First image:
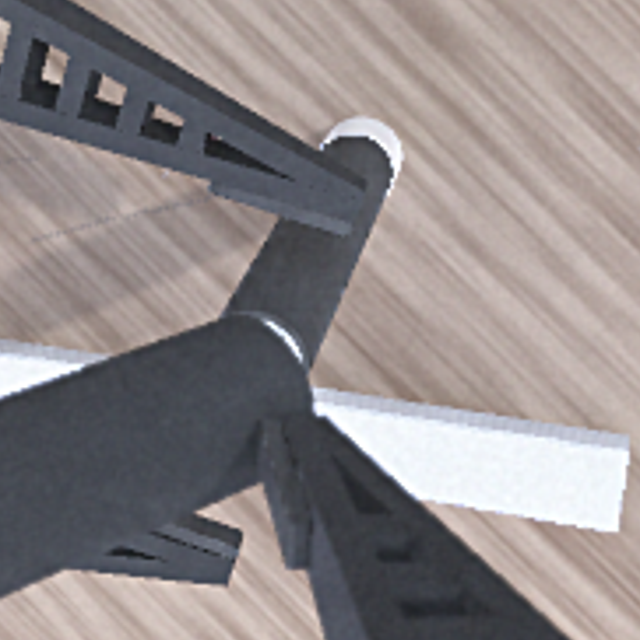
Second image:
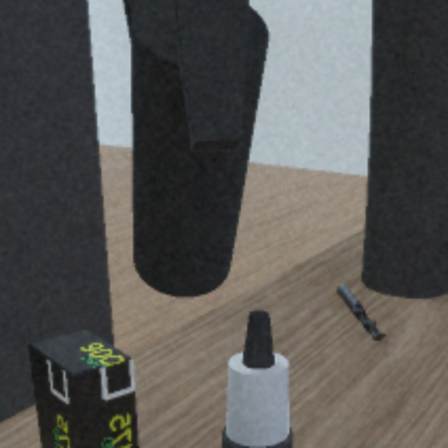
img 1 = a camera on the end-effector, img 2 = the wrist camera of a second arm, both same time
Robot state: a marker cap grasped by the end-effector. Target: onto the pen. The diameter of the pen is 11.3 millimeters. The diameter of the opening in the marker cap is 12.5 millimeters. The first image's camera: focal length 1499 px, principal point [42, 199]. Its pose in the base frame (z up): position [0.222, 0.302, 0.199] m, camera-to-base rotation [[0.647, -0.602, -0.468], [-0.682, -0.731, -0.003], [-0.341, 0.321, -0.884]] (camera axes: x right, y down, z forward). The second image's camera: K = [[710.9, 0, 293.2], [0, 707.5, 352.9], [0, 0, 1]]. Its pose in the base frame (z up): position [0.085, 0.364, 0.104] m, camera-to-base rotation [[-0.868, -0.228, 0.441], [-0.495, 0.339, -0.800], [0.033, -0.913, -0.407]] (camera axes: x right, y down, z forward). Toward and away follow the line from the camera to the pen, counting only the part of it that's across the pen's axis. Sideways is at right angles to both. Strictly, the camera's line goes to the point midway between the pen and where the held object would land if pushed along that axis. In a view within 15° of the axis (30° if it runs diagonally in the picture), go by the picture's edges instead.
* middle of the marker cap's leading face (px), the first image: [258, 392]
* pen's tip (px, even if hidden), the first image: [208, 450]
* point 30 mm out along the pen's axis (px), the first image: [126, 609]
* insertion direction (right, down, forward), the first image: [0.34, -0.32, 0.88]
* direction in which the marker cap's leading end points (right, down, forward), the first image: [0.81, -0.22, 0.55]
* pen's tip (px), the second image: [259, 313]
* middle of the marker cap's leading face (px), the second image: [182, 260]
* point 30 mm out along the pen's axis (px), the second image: [262, 125]
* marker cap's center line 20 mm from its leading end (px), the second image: [189, 169]
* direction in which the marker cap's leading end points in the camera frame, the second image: [-0.18, 0.53, 0.83]
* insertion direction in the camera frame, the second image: [-0.03, 0.91, 0.41]
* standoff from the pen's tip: 7.8 mm
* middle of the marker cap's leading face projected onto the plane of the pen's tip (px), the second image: [184, 304]
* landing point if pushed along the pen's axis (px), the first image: [274, 359]
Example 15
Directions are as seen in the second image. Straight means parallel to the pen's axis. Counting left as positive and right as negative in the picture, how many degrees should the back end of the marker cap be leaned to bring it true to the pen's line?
6°
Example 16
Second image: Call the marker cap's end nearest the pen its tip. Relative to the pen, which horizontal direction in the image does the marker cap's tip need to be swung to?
Right
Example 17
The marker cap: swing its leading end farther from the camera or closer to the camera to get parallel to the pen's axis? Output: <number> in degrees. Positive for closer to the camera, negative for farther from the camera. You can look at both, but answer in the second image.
33
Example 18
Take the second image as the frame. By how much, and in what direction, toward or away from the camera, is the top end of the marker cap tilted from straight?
33° toward the camera
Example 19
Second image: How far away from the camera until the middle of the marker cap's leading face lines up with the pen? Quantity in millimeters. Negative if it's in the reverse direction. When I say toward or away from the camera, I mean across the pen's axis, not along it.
-4.6
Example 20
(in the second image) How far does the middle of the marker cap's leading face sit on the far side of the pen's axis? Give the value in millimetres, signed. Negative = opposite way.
4.6
